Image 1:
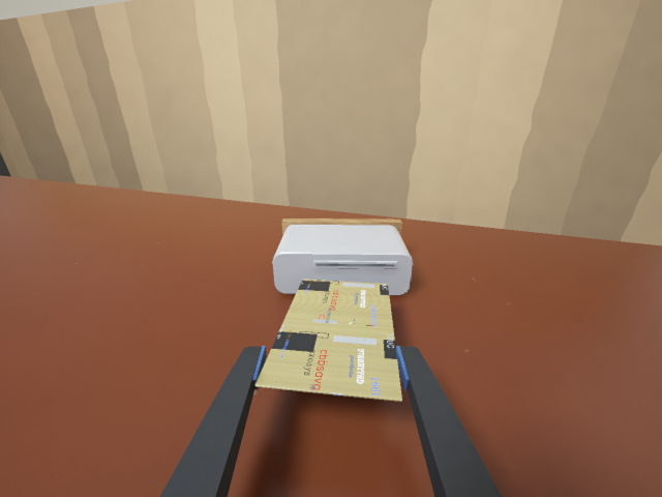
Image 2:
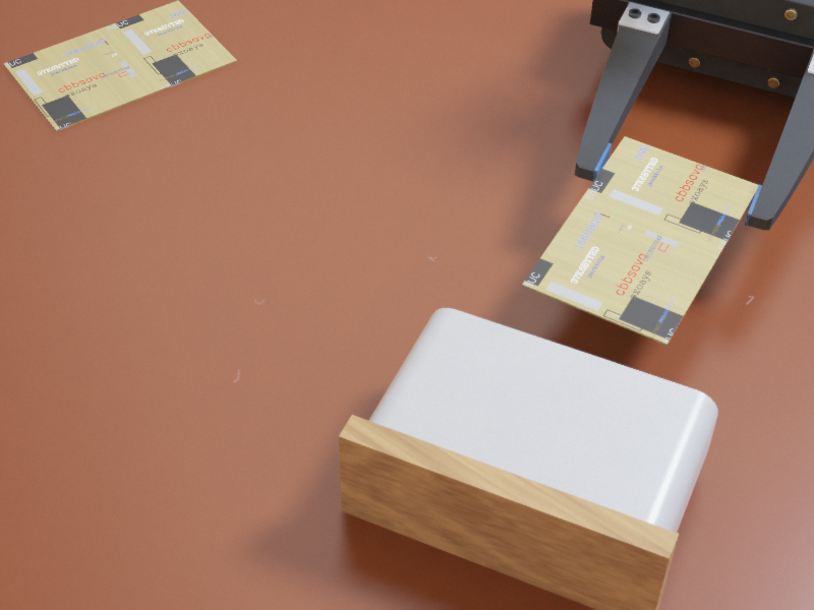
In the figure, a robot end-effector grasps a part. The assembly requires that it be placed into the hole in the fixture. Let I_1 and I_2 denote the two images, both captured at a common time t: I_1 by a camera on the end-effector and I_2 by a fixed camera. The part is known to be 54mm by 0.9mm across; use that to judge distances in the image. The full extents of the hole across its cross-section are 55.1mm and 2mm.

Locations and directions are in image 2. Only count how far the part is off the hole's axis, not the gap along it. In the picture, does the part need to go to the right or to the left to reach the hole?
It needs to go to the left.
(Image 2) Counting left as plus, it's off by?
-8 mm
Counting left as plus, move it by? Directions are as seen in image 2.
8 mm
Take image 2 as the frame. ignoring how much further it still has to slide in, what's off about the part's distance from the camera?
it's too close
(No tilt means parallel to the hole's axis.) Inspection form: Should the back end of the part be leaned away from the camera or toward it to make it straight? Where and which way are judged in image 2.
The back end should be leaned 4° away from the camera.
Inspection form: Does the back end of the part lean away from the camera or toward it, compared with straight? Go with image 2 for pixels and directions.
The back end leans 4° toward the camera.
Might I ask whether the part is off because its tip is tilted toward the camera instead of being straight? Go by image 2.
No
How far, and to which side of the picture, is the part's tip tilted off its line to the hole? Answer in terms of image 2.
5° to the left
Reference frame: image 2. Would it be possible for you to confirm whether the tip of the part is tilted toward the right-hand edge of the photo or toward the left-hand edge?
It is tilted toward the left-hand edge.
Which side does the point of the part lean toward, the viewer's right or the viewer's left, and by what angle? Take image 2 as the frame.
The viewer's left, 5°
